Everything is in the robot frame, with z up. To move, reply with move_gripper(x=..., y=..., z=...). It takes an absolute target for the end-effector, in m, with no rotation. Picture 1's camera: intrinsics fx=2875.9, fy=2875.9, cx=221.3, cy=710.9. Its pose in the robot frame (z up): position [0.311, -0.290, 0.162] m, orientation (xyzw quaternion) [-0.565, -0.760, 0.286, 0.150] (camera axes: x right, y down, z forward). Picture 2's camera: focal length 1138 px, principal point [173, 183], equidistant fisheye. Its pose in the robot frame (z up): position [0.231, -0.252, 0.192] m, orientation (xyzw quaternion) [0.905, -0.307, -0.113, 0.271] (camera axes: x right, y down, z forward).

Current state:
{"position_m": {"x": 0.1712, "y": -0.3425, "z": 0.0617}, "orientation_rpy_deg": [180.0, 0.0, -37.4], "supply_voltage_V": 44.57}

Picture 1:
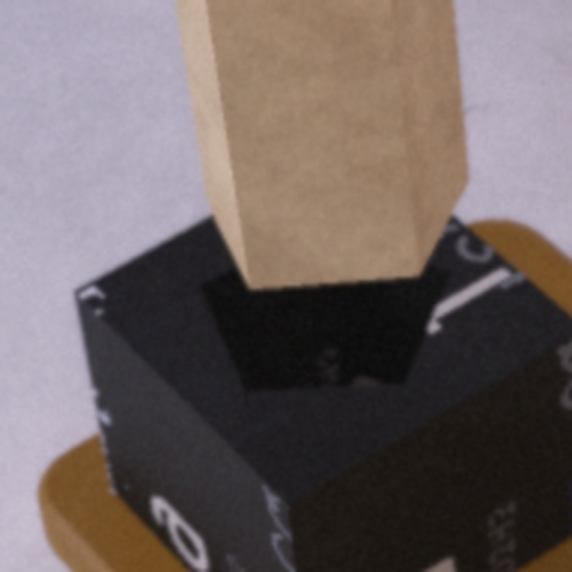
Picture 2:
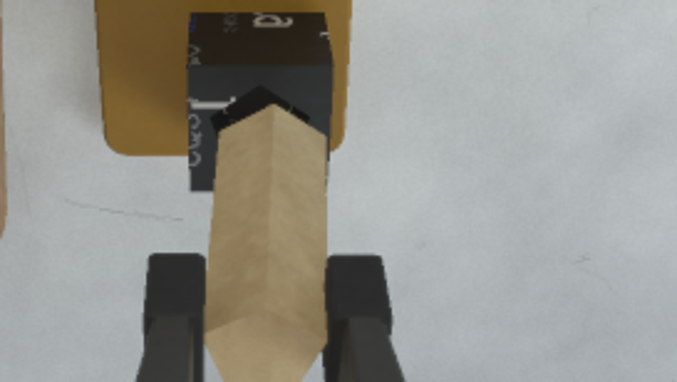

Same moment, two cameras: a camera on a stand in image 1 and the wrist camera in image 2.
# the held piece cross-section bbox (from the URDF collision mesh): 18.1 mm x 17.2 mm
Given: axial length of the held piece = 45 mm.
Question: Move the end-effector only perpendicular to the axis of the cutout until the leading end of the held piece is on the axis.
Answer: move_gripper(x=0.1667, y=-0.3457, z=0.0617)
